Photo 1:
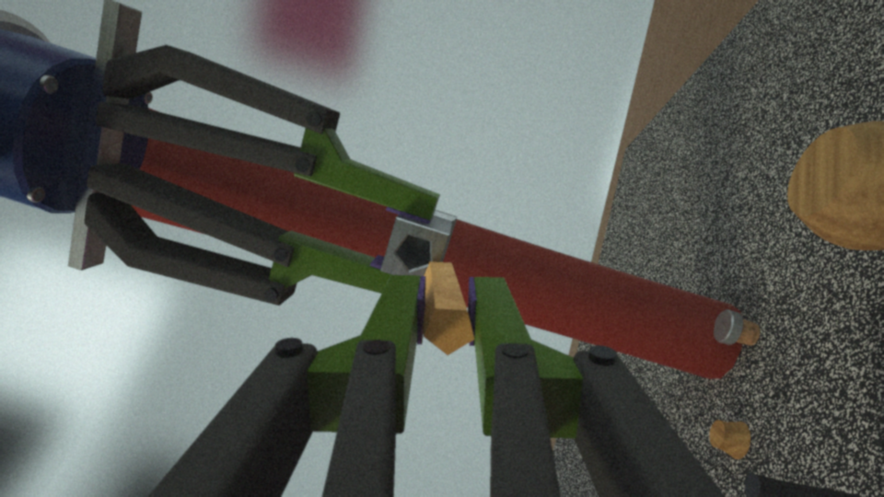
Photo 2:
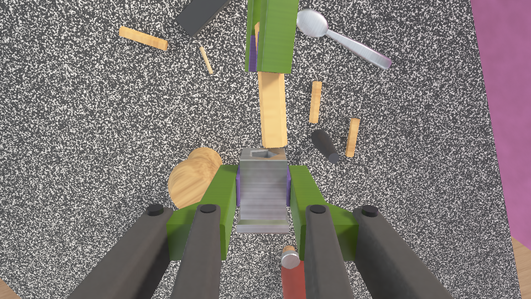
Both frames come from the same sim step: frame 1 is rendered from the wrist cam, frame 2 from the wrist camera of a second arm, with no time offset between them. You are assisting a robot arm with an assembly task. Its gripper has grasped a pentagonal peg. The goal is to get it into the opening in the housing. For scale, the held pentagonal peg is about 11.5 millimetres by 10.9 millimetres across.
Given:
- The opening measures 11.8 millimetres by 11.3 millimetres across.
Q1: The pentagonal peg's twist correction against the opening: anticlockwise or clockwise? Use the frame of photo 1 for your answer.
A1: The twist correction is clockwise.
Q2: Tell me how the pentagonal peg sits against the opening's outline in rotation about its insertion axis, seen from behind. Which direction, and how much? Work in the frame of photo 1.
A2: Counterclockwise, 13.3 degrees
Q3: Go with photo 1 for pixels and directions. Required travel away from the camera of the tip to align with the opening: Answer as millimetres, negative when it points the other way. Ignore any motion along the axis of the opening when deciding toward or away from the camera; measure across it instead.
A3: -5.1
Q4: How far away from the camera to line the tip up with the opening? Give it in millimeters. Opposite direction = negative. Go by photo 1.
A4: -5.1
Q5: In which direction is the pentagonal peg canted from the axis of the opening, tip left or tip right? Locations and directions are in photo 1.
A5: left
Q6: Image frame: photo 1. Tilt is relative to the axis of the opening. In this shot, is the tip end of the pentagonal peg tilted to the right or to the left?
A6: It's tilted to the left.
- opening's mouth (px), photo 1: (414, 252)
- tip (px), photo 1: (439, 277)
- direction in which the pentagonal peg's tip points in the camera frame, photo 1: [-0.06, -0.19, 0.98]
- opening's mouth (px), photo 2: (263, 153)
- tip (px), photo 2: (274, 145)
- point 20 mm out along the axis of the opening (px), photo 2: (264, 105)
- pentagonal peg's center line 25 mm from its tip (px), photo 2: (271, 88)
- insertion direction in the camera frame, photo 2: [-0.01, 0.96, 0.28]
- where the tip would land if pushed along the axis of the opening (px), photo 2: (274, 147)
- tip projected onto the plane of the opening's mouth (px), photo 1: (439, 276)
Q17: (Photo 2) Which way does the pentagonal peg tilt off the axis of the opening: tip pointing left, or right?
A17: right
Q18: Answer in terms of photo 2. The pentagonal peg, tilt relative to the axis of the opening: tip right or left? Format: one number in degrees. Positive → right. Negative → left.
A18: 4.1
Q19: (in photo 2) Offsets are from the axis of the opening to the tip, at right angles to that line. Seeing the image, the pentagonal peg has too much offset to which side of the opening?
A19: The right
